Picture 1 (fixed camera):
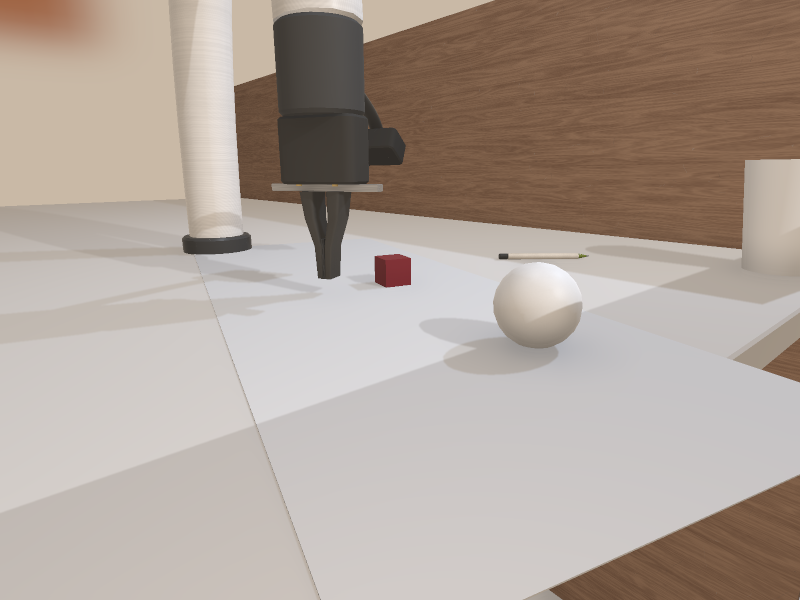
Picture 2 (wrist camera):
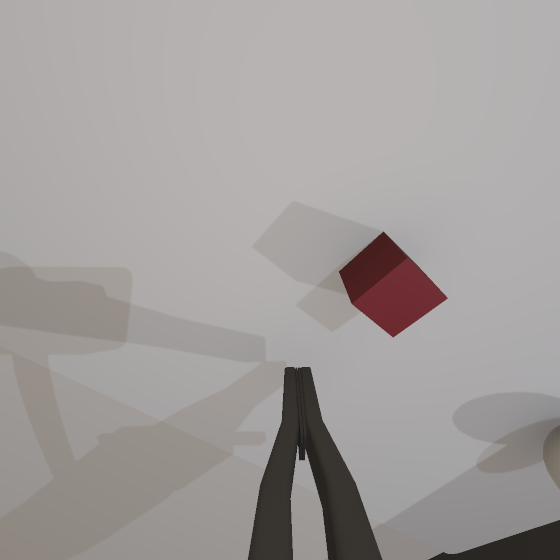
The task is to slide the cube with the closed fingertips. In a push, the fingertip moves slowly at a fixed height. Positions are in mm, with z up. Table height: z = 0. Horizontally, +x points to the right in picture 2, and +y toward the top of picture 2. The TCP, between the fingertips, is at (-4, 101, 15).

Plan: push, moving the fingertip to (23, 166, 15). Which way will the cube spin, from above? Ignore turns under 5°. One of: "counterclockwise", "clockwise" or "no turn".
clockwise

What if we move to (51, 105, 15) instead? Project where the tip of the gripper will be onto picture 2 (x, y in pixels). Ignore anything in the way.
(405, 373)

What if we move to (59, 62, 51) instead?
(434, 496)

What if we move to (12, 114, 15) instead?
(331, 361)

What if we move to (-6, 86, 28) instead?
(294, 421)

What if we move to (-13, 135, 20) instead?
(280, 335)

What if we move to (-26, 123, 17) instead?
(253, 352)
